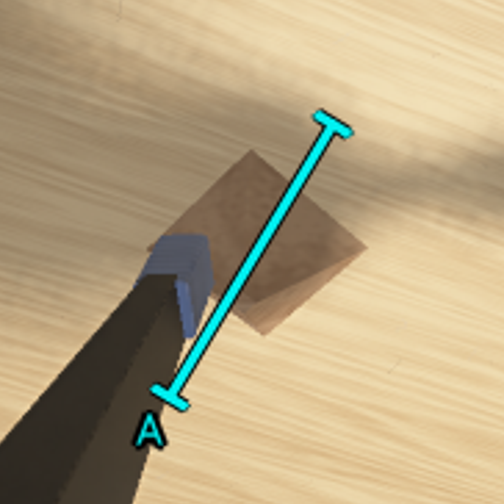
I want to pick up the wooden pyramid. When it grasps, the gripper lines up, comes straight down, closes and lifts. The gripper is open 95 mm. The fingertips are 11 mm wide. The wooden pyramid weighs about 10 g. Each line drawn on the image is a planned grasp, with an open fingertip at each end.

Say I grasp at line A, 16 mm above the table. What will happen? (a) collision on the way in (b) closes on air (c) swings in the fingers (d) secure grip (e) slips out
e
